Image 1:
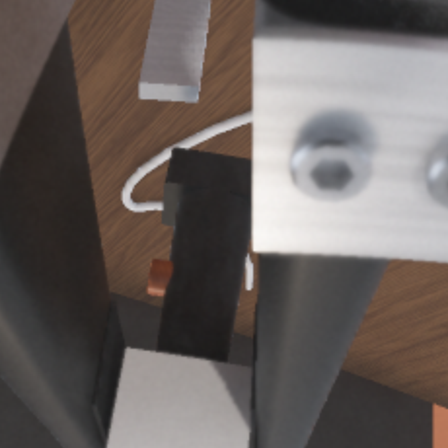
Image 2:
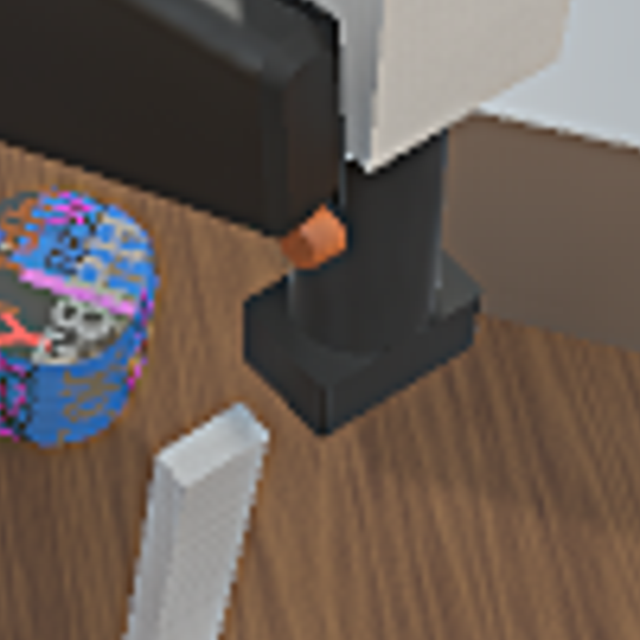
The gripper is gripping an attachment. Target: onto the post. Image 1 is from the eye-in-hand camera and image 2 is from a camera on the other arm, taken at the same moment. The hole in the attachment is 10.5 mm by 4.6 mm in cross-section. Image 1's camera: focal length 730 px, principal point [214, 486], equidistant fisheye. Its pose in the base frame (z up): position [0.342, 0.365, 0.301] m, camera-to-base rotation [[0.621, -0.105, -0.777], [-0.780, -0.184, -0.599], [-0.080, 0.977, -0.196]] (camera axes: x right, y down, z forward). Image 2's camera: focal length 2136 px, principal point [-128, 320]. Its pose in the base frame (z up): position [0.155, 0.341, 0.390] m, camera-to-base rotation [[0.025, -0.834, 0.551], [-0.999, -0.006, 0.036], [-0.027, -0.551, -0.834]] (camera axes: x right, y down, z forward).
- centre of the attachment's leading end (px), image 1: [221, 175]
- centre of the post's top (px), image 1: [168, 92]
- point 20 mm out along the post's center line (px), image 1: [154, 183]
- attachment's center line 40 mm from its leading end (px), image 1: [187, 385]
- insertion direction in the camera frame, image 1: [0.08, -0.98, 0.20]
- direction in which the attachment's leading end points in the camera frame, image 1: [0.13, -0.95, 0.29]
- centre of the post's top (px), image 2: [213, 444]
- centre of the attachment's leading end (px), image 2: [357, 350]
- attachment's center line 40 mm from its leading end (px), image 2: [388, 43]
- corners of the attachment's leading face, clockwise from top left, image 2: [238, 355], [392, 263], [476, 345], [320, 443]
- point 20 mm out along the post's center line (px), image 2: [237, 328]
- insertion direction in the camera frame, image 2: [0.03, 0.55, 0.83]
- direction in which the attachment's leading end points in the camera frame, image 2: [0.12, 0.59, 0.80]
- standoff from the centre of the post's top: 13.6 mm
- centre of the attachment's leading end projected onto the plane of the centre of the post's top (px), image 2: [333, 428]
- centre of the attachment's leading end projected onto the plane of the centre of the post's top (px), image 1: [227, 116]
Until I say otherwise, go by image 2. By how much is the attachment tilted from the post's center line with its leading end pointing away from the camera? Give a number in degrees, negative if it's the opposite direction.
-1
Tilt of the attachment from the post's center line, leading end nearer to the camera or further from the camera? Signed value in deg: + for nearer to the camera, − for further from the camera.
1
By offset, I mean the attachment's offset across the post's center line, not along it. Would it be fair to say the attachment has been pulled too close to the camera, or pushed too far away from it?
pushed
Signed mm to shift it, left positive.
10.5 mm
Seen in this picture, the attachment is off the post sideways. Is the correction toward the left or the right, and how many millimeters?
Toward the left, 10.5 mm
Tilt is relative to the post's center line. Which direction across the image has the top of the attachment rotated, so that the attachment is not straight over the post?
Left
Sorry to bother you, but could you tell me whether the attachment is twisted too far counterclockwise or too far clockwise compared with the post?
Clockwise
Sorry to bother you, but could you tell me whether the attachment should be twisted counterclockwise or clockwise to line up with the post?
Counterclockwise
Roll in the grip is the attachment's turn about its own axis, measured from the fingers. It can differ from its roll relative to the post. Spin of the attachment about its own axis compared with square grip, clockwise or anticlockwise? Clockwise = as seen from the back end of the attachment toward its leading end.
clockwise
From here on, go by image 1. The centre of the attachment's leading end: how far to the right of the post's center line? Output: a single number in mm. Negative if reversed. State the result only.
10.7
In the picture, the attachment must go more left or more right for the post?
More left
